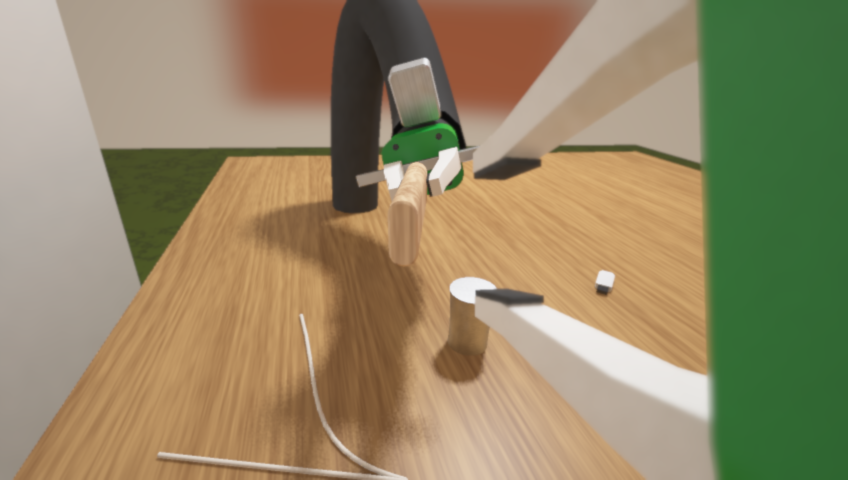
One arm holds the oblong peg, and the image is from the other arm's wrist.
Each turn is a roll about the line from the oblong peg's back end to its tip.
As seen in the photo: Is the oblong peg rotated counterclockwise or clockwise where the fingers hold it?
clockwise
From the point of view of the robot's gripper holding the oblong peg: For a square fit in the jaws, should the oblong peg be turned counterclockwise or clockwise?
clockwise
